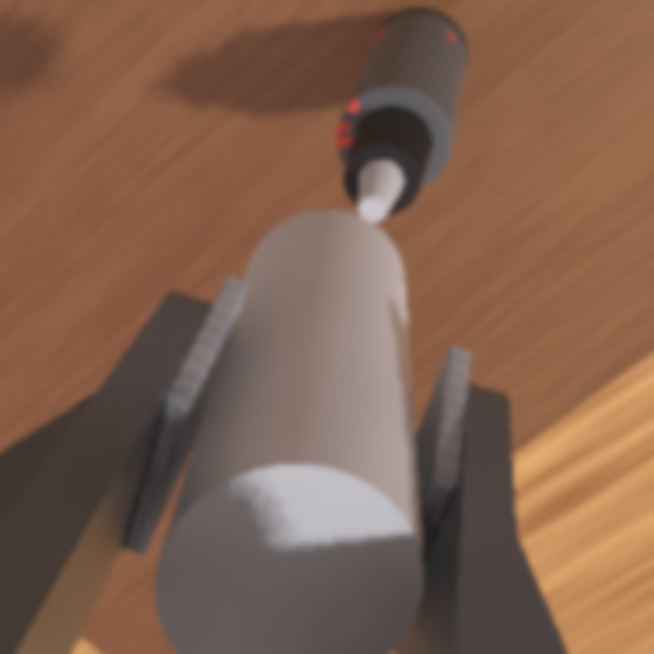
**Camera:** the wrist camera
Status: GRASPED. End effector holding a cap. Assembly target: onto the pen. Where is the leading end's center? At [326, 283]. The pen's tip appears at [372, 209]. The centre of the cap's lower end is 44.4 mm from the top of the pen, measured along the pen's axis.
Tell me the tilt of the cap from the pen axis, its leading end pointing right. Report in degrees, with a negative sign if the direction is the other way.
-5.3
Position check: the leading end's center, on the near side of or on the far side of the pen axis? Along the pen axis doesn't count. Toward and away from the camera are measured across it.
Near side
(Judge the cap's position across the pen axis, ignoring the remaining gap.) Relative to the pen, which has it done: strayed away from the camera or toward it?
toward
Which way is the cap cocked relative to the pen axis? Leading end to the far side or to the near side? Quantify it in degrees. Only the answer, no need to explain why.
Far side, 8.9 deg
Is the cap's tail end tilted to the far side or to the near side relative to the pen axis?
Near side
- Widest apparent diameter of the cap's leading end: 158 px
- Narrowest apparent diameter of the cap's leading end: 146 px
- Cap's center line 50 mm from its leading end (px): [292, 572]
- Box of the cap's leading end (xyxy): [247, 209, 403, 355]
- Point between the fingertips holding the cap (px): [327, 378]
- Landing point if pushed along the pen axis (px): [377, 136]
